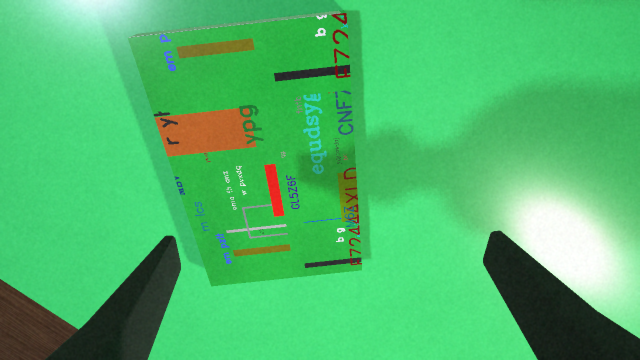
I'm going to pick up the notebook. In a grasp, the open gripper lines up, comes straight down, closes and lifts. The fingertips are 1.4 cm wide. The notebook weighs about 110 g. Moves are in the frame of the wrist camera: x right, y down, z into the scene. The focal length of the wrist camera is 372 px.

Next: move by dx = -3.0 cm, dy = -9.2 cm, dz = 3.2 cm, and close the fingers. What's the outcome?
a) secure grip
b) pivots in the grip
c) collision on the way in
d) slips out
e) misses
d

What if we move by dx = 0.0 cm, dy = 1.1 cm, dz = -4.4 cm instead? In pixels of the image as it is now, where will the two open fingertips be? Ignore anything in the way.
[91, 350] and [582, 336]

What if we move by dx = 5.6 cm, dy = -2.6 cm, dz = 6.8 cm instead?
[343, 173] and [537, 171]
